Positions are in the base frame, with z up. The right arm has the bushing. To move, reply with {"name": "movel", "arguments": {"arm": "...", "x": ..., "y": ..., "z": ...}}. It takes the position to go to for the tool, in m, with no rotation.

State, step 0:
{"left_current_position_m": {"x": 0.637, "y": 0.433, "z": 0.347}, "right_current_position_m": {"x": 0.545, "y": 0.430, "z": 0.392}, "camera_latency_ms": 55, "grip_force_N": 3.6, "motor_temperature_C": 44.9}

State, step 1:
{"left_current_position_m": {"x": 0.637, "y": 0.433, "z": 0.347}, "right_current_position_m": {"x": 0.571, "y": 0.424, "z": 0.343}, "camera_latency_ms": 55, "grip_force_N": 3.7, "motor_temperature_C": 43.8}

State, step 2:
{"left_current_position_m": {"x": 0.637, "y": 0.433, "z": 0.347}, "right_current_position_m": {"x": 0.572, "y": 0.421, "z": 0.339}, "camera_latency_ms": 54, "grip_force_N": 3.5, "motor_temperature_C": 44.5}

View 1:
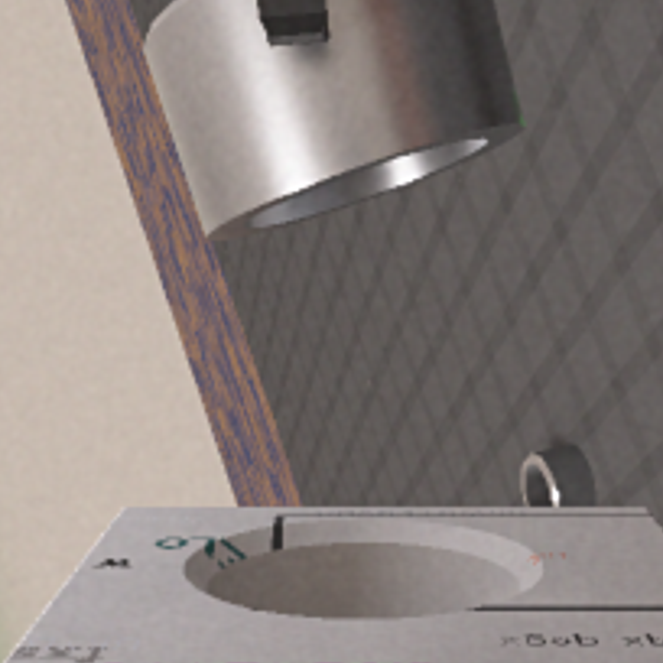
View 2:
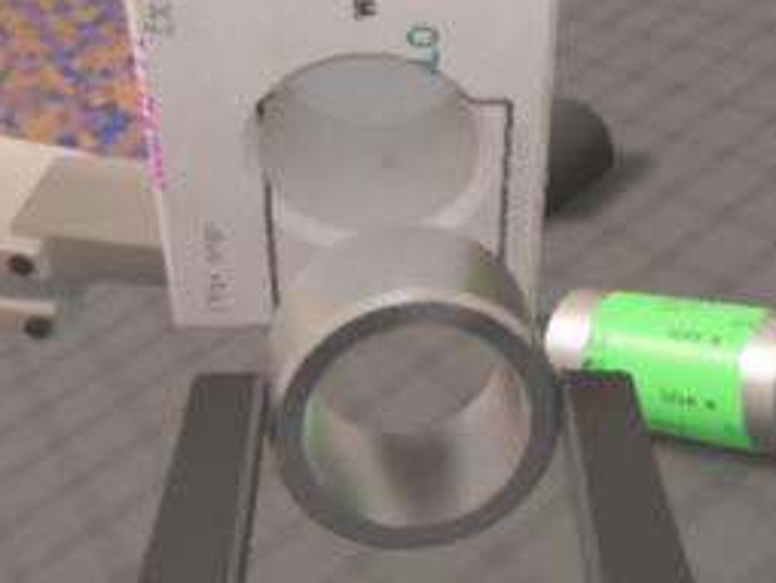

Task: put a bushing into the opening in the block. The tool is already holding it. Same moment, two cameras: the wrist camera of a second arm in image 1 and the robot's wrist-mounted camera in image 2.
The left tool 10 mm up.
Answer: {"name": "movel", "arguments": {"arm": "left", "x": 0.637, "y": 0.433, "z": 0.357}}
